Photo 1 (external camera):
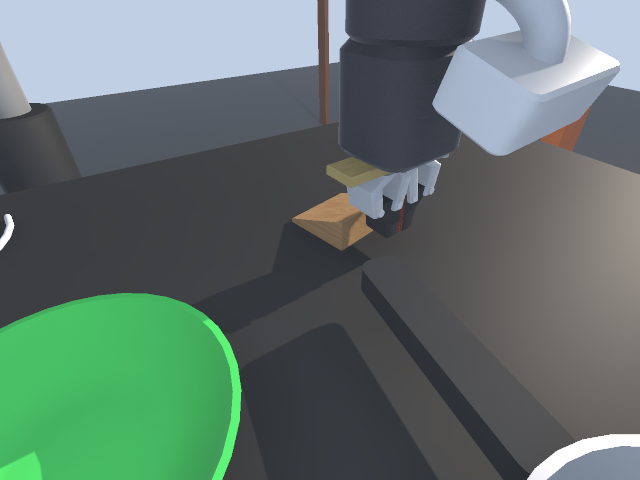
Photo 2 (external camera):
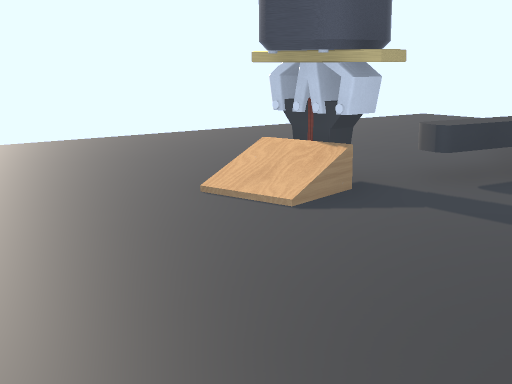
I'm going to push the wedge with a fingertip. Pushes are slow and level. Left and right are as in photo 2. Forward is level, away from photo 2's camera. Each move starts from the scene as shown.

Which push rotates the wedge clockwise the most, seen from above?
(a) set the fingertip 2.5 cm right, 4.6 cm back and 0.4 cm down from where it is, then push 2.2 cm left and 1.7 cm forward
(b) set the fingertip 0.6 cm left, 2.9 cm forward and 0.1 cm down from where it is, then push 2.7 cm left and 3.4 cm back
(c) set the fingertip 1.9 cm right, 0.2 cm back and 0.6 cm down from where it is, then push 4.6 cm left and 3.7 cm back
(c)

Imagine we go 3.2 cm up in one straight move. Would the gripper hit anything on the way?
No.

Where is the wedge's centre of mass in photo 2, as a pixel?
(284, 172)

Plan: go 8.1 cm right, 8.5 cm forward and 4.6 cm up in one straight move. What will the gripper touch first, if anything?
Nothing

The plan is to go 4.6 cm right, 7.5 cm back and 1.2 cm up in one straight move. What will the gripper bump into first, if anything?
The wedge

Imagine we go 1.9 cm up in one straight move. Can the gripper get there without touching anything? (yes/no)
yes
